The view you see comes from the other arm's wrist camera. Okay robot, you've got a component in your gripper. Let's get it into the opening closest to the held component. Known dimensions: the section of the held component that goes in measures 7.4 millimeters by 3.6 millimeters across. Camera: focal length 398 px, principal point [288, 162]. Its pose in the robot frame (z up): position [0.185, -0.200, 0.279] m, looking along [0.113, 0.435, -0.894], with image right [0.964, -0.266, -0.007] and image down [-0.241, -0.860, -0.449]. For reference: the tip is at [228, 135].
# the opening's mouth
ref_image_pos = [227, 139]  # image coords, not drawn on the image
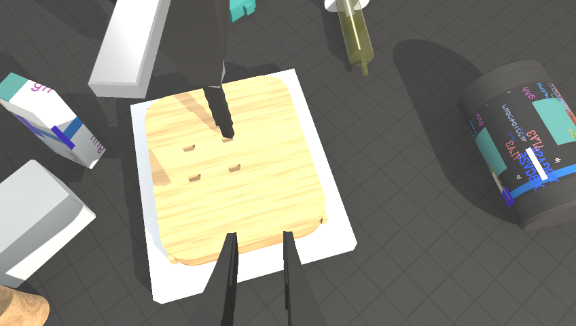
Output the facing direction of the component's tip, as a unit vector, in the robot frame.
[0.03, -0.01, -1.00]
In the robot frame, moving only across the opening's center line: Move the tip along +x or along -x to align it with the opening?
-x
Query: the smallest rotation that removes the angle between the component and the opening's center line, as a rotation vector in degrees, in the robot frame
[0, 1, 0]
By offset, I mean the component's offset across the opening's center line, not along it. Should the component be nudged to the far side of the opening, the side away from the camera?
Yes
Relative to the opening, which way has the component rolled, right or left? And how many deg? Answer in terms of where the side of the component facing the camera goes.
left, 27°
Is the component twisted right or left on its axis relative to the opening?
left
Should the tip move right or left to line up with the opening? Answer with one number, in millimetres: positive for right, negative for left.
-1
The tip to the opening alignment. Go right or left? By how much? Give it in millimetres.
left, 1 mm
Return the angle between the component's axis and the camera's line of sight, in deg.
32°
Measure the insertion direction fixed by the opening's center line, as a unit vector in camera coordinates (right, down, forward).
[0.01, 0.45, 0.89]
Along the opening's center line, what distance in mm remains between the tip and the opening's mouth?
6 mm
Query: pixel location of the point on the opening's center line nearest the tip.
[225, 133]
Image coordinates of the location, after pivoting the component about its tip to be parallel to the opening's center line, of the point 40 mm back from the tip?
[217, 95]
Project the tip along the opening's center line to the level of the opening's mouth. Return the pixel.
[229, 140]
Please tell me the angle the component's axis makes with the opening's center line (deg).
2°
